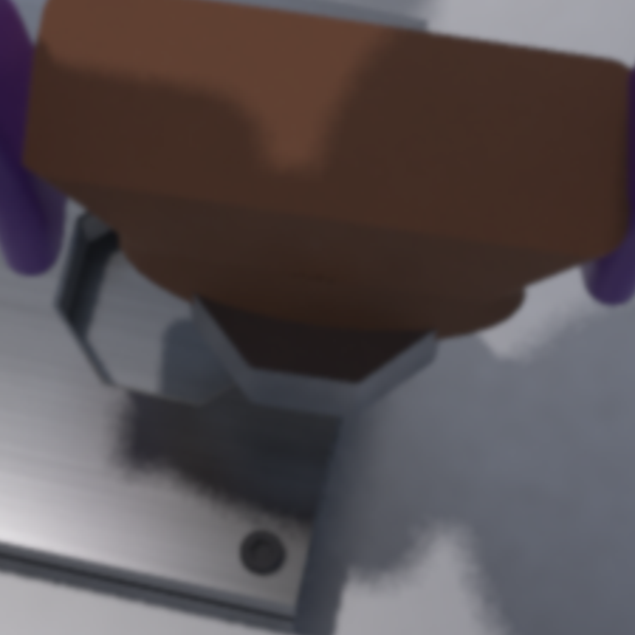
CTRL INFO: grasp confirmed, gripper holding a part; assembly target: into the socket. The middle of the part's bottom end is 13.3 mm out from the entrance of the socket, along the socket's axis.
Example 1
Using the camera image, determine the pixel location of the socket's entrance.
[180, 285]

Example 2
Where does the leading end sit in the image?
[320, 300]

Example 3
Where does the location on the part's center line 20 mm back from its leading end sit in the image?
[324, 234]

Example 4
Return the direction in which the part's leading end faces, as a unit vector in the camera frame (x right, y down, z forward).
[-0.03, 0.27, 0.96]

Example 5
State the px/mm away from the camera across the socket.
7.2

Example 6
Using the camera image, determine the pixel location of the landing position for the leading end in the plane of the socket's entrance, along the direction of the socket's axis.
[318, 338]

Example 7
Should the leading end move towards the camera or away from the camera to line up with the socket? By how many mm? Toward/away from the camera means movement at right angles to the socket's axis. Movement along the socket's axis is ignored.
8.2 mm away

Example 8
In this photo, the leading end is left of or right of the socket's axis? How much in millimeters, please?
17.5 mm right

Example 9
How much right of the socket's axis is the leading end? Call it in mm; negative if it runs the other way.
17.5

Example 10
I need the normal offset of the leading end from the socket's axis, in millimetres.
19.4
